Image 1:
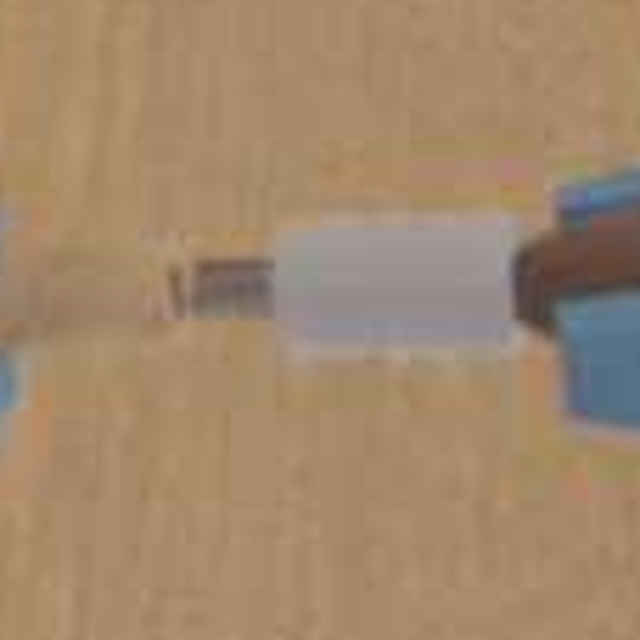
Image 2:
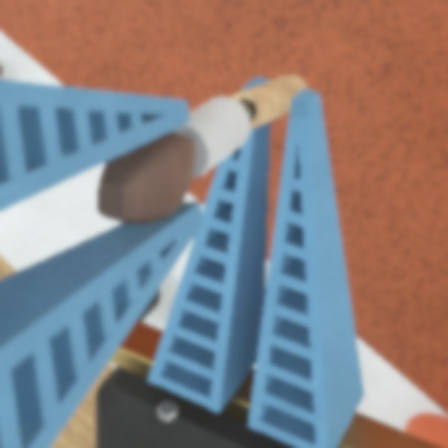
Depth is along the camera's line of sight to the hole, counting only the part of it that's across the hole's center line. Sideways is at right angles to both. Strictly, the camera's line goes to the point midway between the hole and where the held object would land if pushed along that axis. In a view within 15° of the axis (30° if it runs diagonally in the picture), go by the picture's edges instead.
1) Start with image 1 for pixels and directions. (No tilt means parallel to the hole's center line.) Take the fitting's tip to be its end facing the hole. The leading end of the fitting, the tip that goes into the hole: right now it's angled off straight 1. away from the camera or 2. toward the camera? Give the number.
1
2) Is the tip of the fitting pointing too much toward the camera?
No
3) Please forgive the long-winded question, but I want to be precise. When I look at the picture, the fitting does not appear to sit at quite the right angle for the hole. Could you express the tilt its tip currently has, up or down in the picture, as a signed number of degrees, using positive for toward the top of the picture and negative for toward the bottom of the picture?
+3°
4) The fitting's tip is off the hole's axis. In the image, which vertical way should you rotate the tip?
Down
